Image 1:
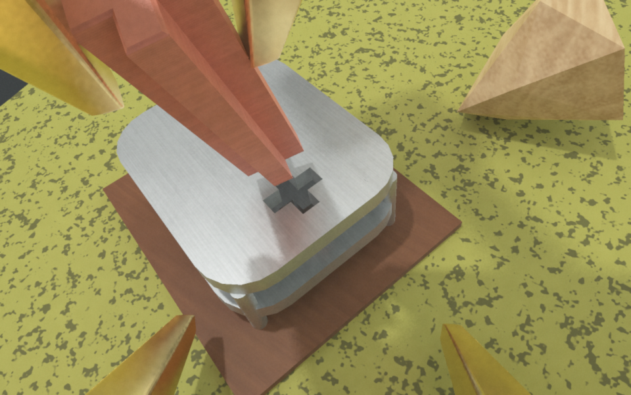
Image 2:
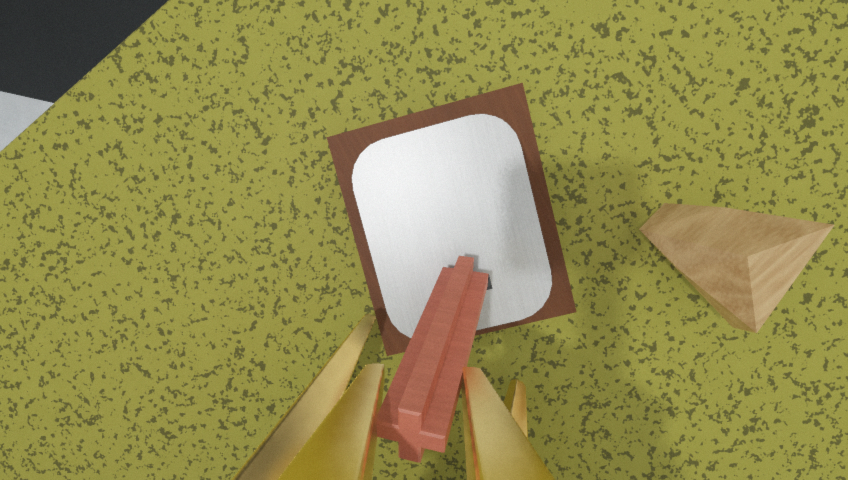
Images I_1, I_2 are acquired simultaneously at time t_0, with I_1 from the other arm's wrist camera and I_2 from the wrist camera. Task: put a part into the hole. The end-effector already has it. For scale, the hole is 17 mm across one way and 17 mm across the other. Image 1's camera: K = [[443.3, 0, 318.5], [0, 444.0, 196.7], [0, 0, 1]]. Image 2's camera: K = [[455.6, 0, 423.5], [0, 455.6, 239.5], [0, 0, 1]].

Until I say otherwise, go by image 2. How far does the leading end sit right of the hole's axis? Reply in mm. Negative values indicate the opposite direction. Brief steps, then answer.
Leading end at x=465, y=275, hole at x=469, y=286
Gap along the axis ≈ 9.7 mm
Pushed straight in, it lands at x=464, y=271
Its miss has a component of 4.6 px left
Scale that way ≈ 2.63 px/mm
Offset = 4.6 / 2.63 = 1.7 mm
=> -1.7
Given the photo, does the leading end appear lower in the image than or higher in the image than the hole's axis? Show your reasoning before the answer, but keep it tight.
Leading end at x=465, y=275, hole at x=469, y=286
Gap along the axis ≈ 9.7 mm
Pushed straight in, it lands at x=464, y=271
Its miss has a component of 15.5 px up in the image
Scale that way ≈ 2.58 px/mm
Offset = 15.5 / 2.58 = 6.0 mm
=> higher
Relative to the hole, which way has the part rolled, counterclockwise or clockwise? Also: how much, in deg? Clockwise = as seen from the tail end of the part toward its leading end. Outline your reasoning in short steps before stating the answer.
Across its leading end, its midline runs from x=444, y=272 to x=486, y=279
Matched to the hole, that would run from x=445, y=278 to x=486, y=272
So it's rolled about 19° clockwise
=> 19° clockwise
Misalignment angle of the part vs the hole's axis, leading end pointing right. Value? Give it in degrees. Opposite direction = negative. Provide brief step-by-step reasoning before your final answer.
Leading end at x=465, y=275
50 mm back along its center line: x=431, y=373
If it were straight, that would be at x=470, y=312
The difference has a component of 39.1 px left
At about 3.87 px/mm, that's 39.1 / 3.87 = 10.1 mm
Its tail end leans asin(10.1 / 50) = 12° that way, so its leading end points right
=> 12
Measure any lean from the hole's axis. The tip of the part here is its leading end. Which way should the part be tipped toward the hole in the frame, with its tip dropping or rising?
dropping
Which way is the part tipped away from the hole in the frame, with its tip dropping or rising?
rising
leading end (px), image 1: x=272, y=155
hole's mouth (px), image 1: x=292, y=189
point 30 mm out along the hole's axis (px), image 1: x=271, y=111
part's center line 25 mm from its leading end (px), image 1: x=245, y=123
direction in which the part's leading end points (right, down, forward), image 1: [0.14, 0.19, 0.97]
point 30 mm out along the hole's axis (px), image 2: x=472, y=306
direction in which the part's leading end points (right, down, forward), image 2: [0.26, -0.45, 0.85]
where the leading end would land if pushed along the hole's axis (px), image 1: x=279, y=177
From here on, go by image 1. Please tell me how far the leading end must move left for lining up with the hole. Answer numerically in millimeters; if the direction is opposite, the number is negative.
-2.7
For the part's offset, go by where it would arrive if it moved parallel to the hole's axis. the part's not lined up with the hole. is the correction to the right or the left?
to the right
